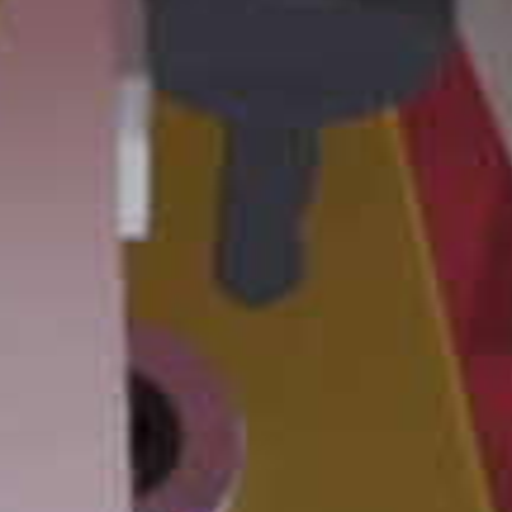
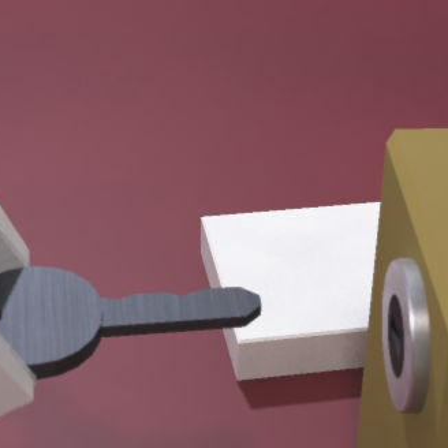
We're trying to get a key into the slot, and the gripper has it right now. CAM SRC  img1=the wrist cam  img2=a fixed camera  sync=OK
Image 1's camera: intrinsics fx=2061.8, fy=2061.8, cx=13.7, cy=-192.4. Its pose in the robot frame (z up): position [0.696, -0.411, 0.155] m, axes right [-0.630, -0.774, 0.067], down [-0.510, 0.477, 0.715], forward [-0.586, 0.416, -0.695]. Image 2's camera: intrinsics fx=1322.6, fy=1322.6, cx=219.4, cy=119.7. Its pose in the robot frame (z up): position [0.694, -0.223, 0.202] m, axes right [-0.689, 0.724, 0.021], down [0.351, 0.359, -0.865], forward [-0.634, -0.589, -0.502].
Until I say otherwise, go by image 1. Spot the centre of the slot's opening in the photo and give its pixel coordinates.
[109, 431]

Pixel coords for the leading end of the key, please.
[254, 294]

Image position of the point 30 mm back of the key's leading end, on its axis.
[283, 77]

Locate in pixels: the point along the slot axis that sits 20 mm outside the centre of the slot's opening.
[133, 314]

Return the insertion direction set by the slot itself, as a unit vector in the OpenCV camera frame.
[-0.06, 0.70, 0.71]

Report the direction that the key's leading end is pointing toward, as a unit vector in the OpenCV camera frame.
[0.01, 0.70, 0.72]

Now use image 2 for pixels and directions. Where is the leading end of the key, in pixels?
[260, 304]

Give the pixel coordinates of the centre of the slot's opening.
[396, 335]

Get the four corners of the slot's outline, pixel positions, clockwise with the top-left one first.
[392, 312], [401, 344], [399, 359], [390, 327]

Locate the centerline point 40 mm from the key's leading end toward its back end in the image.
[15, 322]

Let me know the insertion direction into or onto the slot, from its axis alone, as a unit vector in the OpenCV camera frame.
[1.00, -0.01, 0.07]

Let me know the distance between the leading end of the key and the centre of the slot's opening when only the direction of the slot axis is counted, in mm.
20.7 mm

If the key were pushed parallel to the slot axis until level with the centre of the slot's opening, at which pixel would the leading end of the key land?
[384, 302]

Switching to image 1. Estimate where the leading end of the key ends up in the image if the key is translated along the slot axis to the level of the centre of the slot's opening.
[220, 415]

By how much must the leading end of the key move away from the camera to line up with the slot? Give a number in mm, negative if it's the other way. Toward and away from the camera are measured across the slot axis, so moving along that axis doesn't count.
-4.5

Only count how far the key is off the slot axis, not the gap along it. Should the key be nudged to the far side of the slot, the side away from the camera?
No

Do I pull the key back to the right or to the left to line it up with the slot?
left

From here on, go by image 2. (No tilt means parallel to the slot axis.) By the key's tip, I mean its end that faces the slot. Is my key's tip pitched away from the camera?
Yes.

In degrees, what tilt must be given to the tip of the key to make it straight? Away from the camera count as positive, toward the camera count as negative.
-3°
